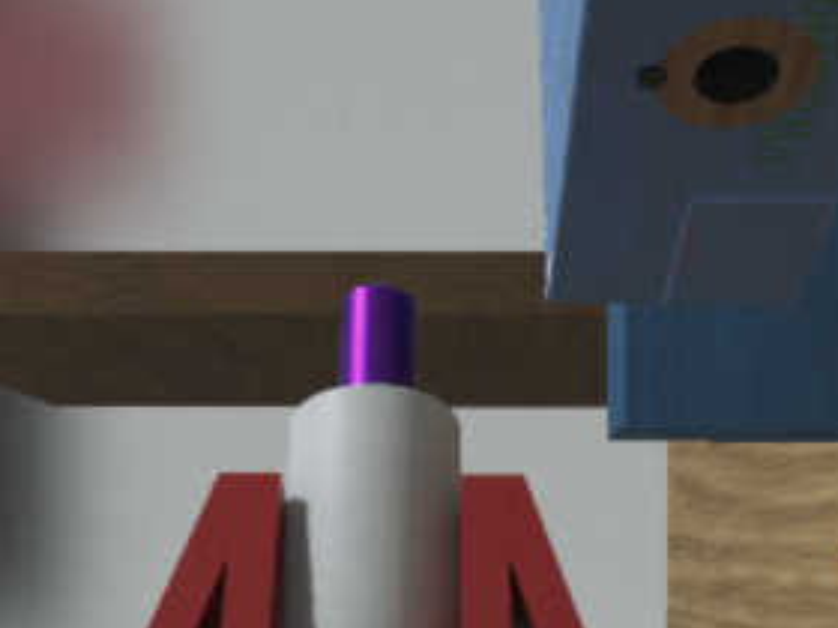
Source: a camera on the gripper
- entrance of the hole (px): (736, 75)
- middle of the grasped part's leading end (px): (379, 298)
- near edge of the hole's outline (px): (740, 45)
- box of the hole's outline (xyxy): [693, 45, 780, 103]
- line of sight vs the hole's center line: 50 degrees
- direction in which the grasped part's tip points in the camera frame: [0.01, -0.91, 0.41]
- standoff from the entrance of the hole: 8.8 mm
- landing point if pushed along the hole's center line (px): (381, 198)
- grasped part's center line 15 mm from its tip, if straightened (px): (375, 481)

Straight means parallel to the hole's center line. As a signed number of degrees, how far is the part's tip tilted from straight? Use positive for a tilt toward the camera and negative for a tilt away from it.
-2°

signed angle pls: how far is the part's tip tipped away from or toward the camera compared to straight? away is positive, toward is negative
+2°

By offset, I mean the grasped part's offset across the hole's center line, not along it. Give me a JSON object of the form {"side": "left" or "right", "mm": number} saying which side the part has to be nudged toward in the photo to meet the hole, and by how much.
{"side": "right", "mm": 25.4}

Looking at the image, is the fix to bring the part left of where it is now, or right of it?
The fix is to bring it right.

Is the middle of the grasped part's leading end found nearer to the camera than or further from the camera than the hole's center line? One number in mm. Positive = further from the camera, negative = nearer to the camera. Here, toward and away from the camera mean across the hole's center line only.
11.4

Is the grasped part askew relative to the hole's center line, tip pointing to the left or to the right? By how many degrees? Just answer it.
0 degrees
